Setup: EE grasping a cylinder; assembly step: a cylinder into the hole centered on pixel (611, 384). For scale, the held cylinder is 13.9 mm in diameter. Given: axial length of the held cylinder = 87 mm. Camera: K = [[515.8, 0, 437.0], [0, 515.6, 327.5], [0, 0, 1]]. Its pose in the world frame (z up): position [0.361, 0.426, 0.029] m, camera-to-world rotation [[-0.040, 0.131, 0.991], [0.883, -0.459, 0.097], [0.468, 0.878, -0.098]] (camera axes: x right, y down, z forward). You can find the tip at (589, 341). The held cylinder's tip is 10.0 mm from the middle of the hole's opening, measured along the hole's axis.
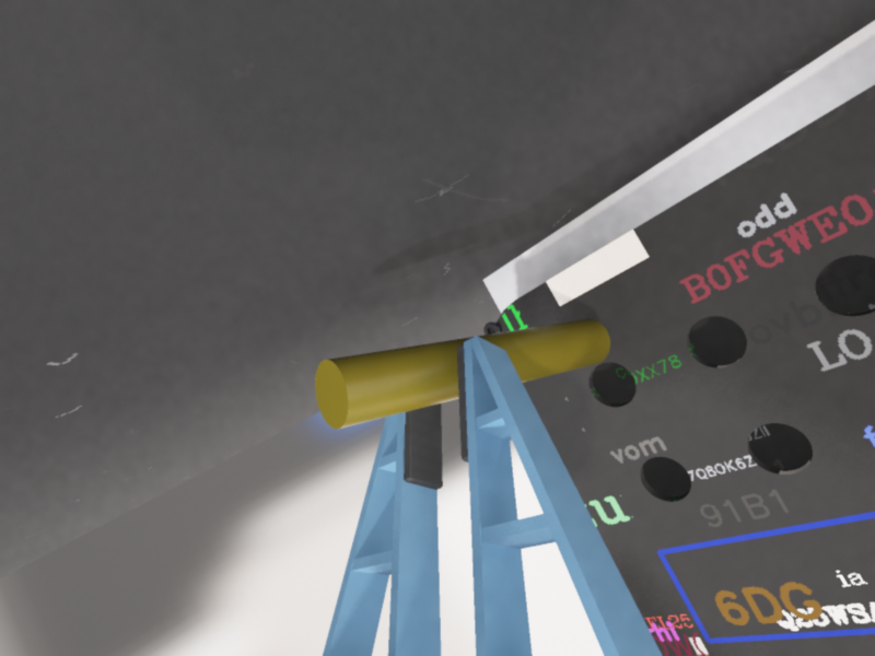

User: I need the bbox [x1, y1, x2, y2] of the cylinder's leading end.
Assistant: [570, 318, 610, 364]

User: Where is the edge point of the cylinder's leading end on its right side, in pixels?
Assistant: (610, 346)

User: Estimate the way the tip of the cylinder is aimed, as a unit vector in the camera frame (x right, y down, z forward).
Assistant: [0.78, -0.10, 0.62]

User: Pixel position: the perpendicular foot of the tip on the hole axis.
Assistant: (602, 394)

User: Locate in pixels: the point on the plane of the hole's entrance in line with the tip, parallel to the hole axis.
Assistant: (600, 334)

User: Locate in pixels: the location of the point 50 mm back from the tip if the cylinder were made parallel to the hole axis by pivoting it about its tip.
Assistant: (515, 393)

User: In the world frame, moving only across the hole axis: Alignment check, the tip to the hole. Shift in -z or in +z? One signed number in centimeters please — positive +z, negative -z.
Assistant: 1.61

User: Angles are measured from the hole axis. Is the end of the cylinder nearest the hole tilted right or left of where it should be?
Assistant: right

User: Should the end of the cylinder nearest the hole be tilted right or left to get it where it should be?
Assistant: left

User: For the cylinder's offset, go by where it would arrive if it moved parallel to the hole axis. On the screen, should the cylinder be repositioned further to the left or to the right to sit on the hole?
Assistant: It should be repositioned further to the right.

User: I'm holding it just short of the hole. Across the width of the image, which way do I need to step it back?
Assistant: To the right.

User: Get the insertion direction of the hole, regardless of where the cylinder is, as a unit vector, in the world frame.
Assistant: [0.73, 0.68, 0.00]

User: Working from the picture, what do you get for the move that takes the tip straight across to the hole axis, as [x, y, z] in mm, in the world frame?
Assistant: [3.4, -3.7, 16.1]

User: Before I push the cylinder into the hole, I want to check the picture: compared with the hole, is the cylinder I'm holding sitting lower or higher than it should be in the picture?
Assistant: higher

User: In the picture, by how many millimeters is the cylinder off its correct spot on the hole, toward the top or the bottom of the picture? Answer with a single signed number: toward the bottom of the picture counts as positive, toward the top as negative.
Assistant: -16.1 mm

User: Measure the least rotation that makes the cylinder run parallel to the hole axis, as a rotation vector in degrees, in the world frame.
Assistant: [-8, 9, -11]

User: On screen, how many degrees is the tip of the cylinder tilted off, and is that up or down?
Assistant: 3.6°, down

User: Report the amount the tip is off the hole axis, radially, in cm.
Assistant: 1.69 cm
